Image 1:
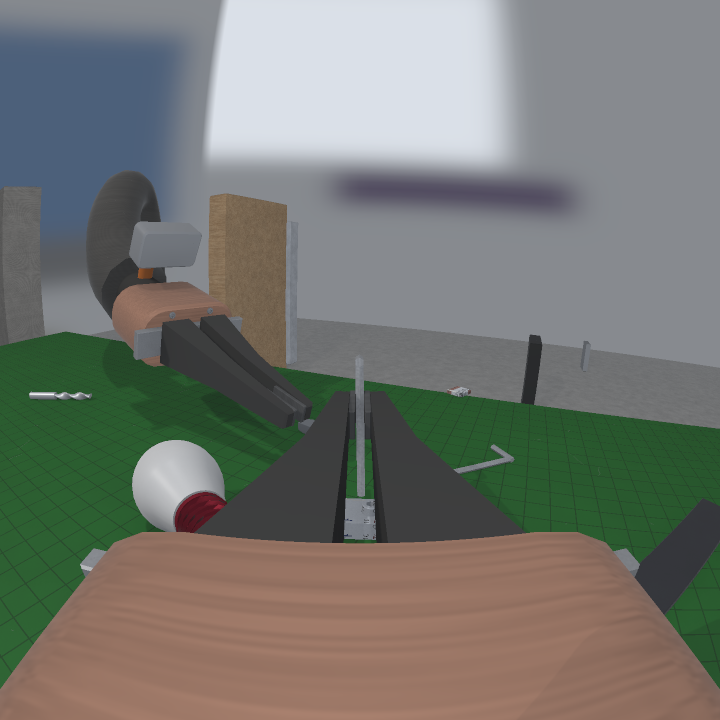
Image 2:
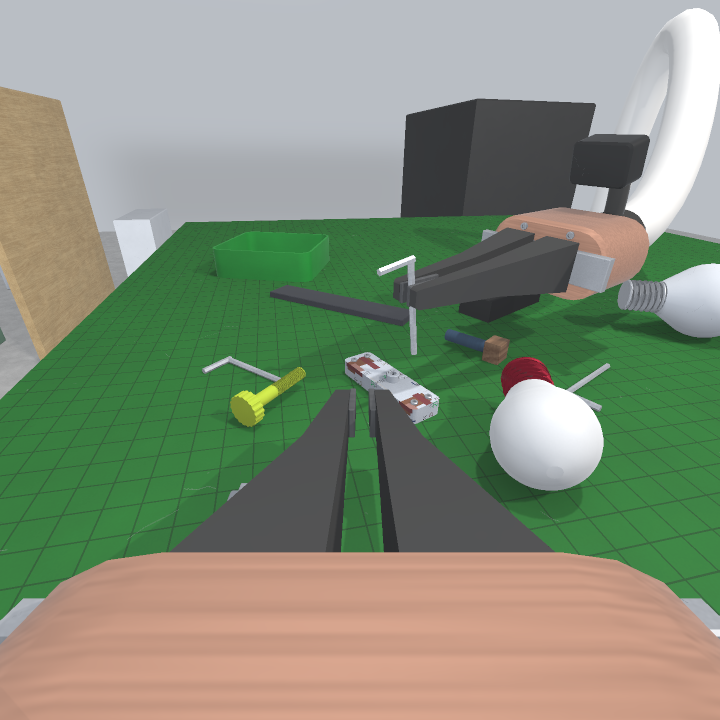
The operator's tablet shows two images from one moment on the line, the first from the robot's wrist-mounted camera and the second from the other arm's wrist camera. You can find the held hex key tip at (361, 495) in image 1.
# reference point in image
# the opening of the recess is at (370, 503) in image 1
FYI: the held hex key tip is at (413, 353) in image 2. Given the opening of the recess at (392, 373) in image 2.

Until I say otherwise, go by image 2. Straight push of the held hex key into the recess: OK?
Not yet. Tilt the held hex key's back end 6 degrees right and 8 degrees farther from the camera, pivoting on its tip. Shift the held hex key 12 mm left and 4 mm closer to the camera. Then push it straight in.
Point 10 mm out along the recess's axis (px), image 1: (371, 486)
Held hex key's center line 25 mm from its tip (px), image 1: (360, 442)
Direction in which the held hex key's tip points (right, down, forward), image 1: [0.01, 1.00, 0.07]
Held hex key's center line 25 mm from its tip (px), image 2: (412, 317)
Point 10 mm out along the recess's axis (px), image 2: (393, 358)
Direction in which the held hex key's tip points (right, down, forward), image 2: [0.10, 0.81, 0.58]
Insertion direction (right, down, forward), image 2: [-0.01, 0.88, 0.47]
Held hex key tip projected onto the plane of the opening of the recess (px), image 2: (412, 371)
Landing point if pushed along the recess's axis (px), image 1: (360, 517)

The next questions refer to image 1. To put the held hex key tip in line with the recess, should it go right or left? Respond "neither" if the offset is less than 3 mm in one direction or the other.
Right

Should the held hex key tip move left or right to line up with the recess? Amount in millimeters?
5 mm right

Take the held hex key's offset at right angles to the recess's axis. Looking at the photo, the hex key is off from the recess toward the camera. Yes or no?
Yes
